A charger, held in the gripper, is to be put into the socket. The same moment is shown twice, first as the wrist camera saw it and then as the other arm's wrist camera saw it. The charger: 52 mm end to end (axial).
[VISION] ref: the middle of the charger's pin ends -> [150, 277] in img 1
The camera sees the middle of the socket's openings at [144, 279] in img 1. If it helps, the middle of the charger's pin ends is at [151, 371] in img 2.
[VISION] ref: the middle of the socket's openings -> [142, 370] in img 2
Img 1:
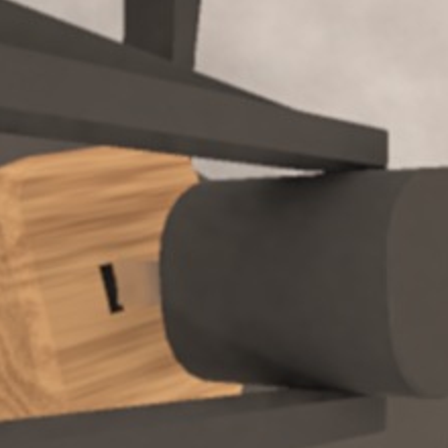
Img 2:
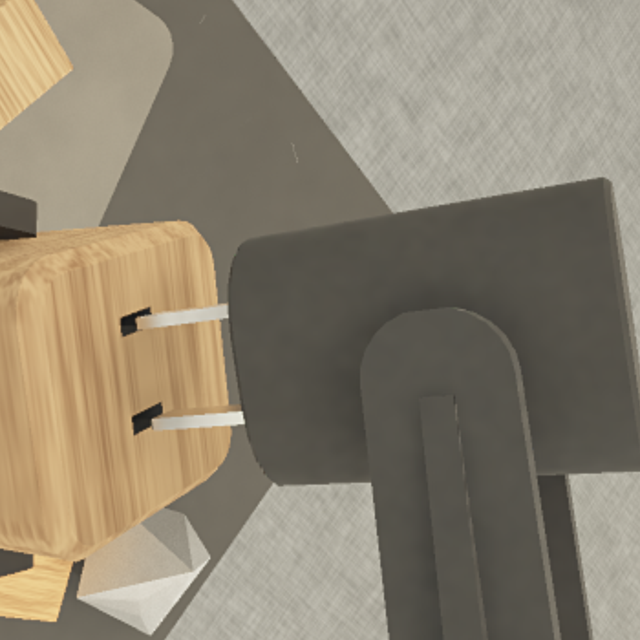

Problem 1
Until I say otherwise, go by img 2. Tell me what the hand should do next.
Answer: Swing the charger's back end 7° toward the bottom of the picture and 8° to the near side, pivoting on its leading end. Twist it 5° counterclockwise, as seen from its back end. Then push it straight in.

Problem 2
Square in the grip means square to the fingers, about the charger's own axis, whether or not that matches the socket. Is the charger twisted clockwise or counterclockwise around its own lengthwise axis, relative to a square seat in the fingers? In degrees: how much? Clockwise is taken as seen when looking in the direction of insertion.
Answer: 6° counterclockwise
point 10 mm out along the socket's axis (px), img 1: [188, 269]
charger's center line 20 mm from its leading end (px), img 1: [254, 278]
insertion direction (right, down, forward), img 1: [-0.72, 0.17, 0.67]
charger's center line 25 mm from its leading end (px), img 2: [354, 349]
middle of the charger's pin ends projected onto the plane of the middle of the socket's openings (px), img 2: [141, 370]
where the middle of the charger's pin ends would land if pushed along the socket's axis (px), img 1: [144, 279]
